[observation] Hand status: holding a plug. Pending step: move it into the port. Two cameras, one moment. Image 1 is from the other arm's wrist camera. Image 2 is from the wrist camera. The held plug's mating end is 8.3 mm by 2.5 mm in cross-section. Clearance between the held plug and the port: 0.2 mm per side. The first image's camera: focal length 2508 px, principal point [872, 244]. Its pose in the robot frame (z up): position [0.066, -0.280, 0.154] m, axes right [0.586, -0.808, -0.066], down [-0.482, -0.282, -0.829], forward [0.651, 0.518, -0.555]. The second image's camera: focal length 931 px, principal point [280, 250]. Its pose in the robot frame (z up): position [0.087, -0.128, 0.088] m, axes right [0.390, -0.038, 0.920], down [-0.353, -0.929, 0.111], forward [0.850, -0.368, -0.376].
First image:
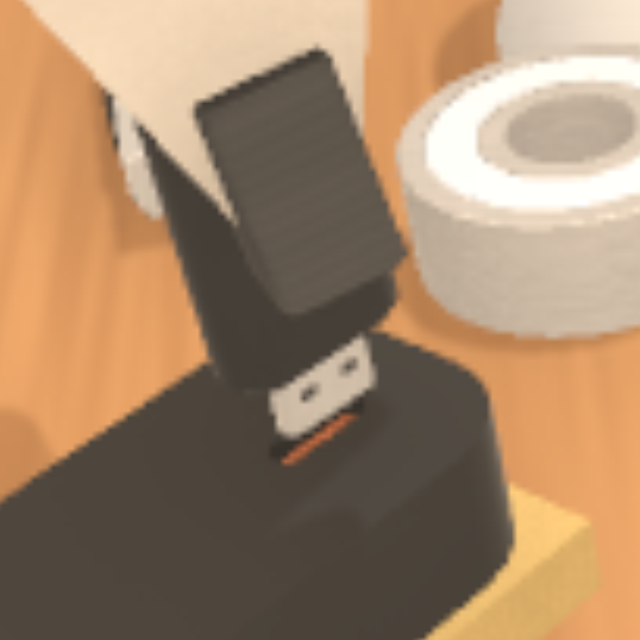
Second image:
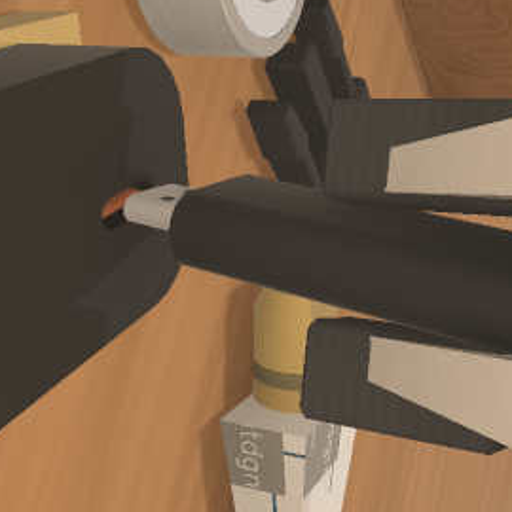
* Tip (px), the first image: [327, 404]
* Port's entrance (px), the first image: [317, 428]
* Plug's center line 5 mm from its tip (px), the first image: [313, 355]
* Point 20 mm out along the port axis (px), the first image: [262, 202]
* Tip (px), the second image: [148, 201]
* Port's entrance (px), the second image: [128, 204]
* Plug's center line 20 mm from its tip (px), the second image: [342, 248]
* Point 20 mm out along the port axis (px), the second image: [331, 226]
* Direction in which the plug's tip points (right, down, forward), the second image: [-0.88, -0.22, 0.42]
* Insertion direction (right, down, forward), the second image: [-0.92, -0.11, 0.38]
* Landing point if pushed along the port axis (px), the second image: [136, 199]
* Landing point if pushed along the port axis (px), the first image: [330, 419]
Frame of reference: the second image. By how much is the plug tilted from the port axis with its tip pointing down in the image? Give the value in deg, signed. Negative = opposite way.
-6
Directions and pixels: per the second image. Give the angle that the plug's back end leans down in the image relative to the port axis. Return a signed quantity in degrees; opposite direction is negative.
+6
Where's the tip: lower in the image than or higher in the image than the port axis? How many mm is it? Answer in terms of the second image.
1 mm higher
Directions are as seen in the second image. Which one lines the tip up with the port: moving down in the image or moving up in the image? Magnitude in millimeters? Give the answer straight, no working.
1 mm down
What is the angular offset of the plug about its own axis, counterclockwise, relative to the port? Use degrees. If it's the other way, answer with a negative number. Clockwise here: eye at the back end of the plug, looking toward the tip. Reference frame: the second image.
-7
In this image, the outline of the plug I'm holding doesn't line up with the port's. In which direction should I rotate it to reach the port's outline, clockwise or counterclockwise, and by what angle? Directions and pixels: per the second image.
Counterclockwise, 7°.
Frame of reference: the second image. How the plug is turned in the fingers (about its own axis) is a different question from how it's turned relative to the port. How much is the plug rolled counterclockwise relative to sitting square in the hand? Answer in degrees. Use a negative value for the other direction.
+16
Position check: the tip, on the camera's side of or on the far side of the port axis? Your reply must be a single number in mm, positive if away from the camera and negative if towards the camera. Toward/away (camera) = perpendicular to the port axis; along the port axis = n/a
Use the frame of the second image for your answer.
+1
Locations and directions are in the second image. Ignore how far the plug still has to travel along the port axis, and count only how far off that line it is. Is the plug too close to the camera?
No.
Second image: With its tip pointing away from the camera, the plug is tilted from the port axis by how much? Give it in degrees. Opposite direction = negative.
+3
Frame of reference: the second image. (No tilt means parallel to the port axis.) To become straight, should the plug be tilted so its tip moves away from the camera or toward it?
It should be tilted so its tip moves toward the camera.
